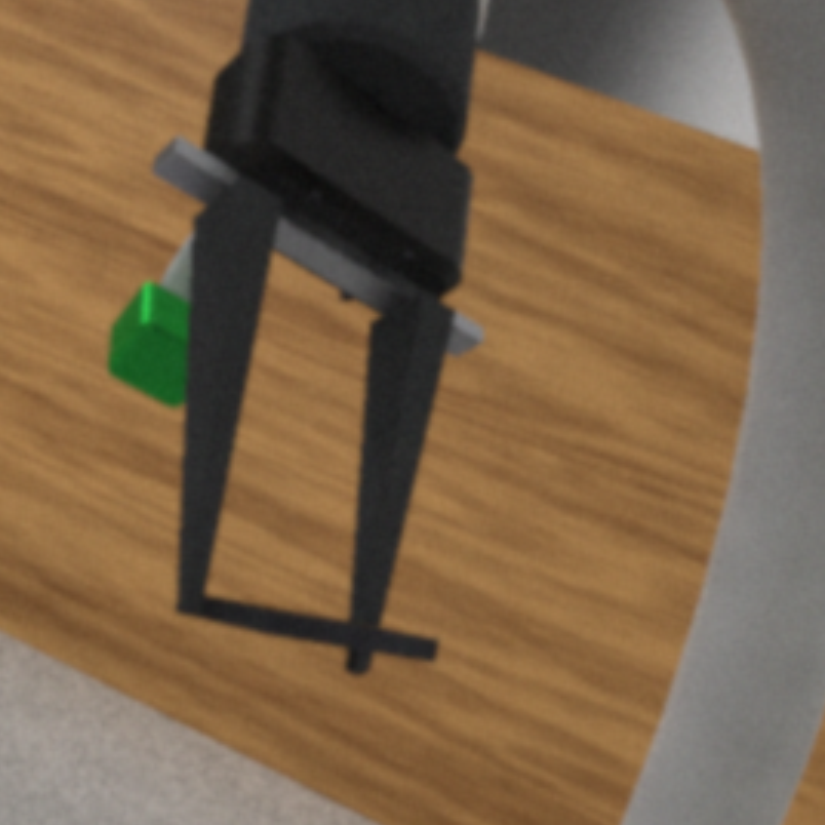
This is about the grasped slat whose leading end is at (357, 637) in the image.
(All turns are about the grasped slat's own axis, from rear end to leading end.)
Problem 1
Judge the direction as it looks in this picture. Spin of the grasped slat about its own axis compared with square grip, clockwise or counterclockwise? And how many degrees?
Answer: Counterclockwise, 10°

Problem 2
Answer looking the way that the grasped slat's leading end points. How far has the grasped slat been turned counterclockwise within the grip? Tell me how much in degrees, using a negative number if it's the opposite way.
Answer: -10

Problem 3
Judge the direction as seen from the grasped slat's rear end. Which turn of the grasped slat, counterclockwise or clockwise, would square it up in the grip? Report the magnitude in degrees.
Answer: Counterclockwise, 10°

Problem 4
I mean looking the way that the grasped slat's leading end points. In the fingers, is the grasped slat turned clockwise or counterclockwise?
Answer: Clockwise

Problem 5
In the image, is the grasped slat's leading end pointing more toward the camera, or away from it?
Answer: Toward
